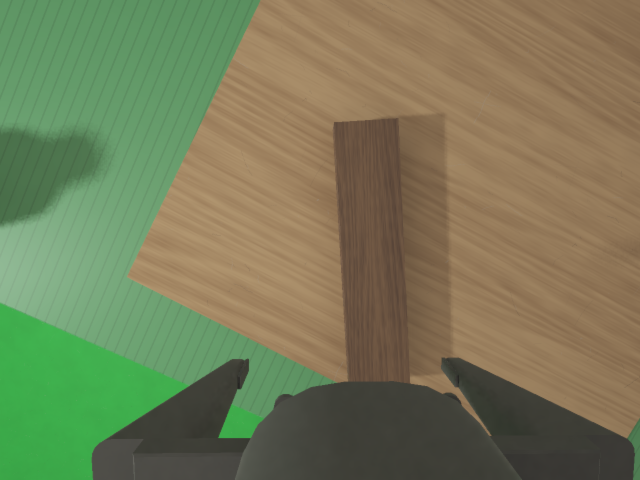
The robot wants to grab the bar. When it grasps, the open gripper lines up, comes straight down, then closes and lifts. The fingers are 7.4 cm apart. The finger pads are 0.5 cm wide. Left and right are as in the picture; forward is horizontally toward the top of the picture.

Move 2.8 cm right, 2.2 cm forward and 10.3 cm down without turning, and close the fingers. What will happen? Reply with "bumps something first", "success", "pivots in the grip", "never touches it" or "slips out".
never touches it

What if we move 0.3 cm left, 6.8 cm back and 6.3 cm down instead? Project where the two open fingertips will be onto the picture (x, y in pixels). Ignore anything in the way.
(266, 433) and (395, 432)

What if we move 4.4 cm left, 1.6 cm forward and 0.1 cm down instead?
(134, 324) and (327, 322)
